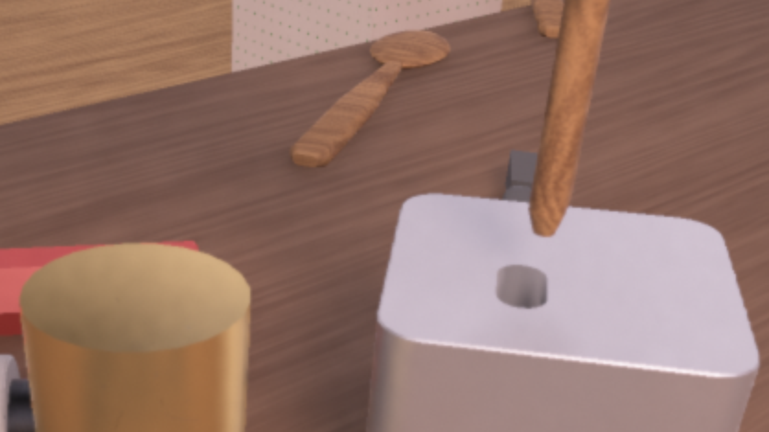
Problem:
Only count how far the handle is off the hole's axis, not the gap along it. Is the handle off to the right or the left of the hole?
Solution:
It's off to the right.
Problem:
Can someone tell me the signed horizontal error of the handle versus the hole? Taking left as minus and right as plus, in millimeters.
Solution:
+2.0 mm
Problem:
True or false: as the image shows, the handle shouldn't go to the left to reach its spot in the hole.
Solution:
False
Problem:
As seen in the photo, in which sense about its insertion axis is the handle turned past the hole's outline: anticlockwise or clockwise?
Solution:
clockwise
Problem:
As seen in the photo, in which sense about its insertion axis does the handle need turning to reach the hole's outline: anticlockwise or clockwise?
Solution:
anticlockwise
